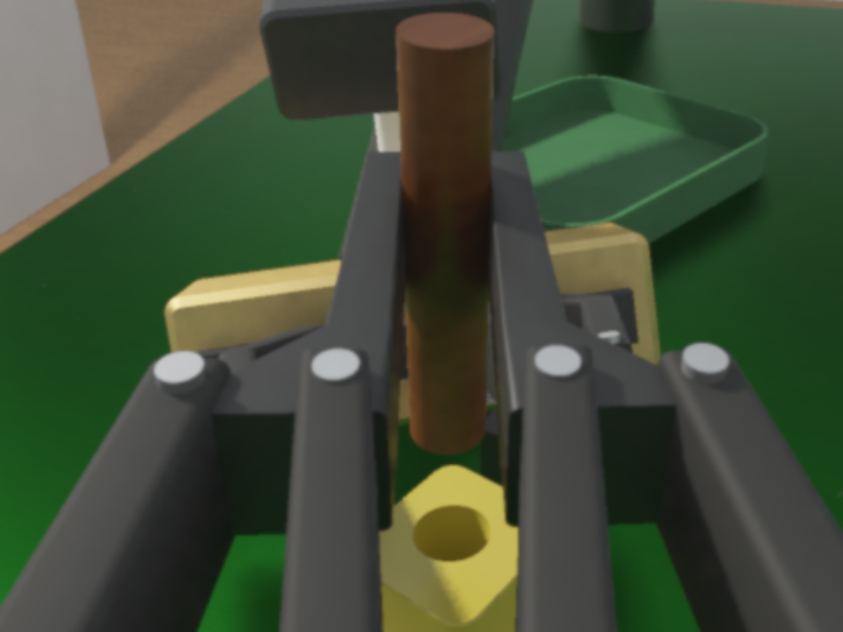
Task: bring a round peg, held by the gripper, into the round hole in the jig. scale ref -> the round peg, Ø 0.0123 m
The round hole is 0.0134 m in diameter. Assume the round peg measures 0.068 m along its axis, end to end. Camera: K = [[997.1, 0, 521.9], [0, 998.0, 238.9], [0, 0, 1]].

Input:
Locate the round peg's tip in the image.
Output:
(448, 427)
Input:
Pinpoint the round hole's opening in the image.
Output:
(451, 532)
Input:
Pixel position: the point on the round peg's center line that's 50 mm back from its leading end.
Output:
(446, 154)
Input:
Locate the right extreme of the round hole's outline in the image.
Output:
(490, 529)
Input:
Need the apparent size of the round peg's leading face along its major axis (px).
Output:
76 px
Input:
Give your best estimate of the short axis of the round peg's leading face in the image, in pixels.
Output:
53 px
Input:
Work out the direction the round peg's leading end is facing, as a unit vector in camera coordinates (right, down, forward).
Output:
[-0.03, 0.84, 0.54]
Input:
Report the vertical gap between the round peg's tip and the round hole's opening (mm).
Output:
20.7 mm
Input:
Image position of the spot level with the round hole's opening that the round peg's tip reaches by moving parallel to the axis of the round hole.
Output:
(452, 522)
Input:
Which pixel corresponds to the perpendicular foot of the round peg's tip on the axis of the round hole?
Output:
(447, 436)
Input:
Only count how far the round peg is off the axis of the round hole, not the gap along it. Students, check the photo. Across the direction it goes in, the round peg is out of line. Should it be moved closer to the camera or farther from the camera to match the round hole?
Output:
Closer
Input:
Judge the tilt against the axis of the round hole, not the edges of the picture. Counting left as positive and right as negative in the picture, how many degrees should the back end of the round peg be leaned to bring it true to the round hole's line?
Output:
2°
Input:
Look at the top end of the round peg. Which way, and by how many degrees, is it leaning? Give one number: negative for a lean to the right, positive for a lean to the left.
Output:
-2°
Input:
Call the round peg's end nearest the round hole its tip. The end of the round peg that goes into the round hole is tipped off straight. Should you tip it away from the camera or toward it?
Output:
toward
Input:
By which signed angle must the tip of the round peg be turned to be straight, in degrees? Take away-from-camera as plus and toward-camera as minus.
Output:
-5°
